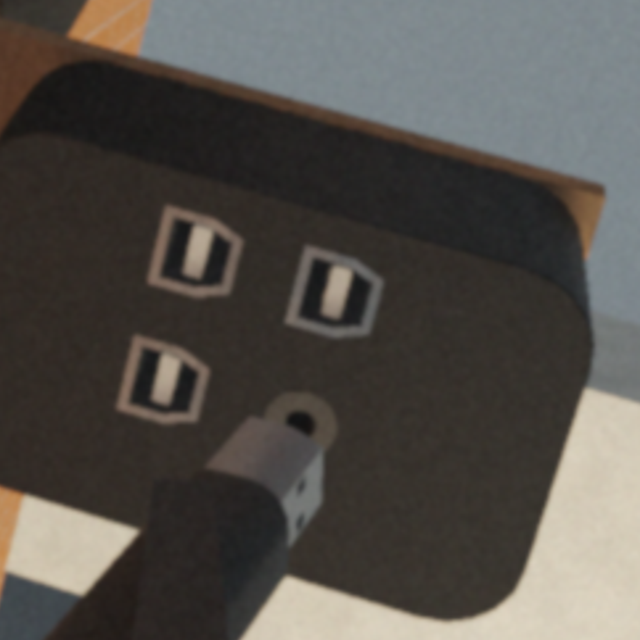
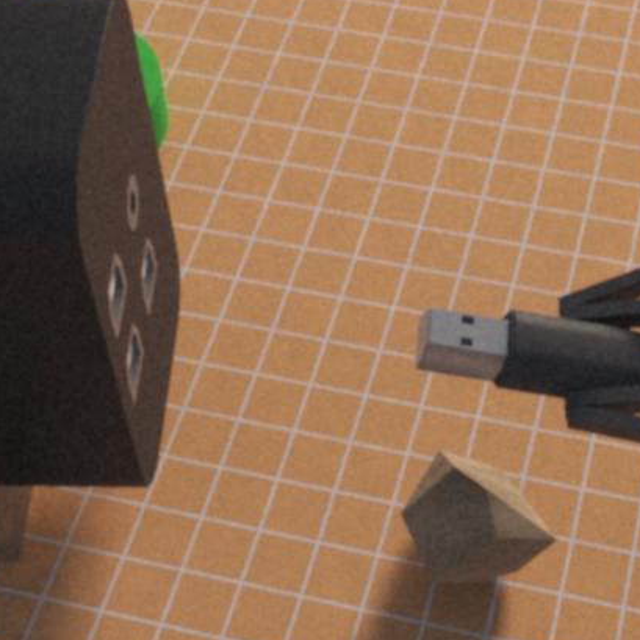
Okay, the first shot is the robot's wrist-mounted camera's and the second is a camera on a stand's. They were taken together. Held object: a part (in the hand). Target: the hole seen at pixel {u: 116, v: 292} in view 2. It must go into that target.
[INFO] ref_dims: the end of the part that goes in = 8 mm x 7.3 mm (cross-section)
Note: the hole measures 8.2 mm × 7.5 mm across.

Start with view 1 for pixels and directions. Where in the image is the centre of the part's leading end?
[285, 464]
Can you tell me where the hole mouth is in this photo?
[335, 295]
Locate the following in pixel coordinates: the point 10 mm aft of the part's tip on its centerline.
[243, 517]
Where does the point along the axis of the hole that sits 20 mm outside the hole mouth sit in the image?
[320, 383]
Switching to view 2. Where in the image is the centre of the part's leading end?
[422, 334]
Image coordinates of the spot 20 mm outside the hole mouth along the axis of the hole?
[251, 293]
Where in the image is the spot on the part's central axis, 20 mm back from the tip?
[553, 356]
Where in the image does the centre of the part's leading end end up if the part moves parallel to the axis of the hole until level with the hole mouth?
[113, 331]
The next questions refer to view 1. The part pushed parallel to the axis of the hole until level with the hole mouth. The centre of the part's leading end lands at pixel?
[328, 249]
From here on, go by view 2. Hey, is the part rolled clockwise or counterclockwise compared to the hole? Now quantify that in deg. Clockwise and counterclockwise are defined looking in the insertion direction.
12° counterclockwise
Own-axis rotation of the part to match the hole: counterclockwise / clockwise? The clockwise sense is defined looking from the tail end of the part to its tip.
Clockwise
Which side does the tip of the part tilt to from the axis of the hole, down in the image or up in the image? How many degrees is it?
9° up
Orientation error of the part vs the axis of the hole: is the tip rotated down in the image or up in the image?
Up
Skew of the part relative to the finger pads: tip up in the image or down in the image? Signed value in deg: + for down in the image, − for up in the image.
-4
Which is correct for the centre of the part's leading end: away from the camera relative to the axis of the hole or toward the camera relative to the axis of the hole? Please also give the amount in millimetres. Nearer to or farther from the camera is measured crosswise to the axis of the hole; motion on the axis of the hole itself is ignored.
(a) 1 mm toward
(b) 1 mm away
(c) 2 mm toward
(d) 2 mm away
c
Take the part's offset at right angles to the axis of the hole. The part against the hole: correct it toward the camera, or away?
away
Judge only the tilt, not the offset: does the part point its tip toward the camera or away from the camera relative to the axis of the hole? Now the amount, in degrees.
12° toward
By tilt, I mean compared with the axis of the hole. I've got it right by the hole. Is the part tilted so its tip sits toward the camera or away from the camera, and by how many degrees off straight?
Tip toward the camera, 12°
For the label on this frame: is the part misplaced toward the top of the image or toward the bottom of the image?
Bottom
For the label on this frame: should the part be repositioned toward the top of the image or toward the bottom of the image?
Top
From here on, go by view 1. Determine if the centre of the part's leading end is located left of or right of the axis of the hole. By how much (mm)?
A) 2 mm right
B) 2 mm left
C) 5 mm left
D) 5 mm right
B
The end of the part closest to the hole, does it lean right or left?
It leans right.
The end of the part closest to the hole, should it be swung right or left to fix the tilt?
It should be swung left.
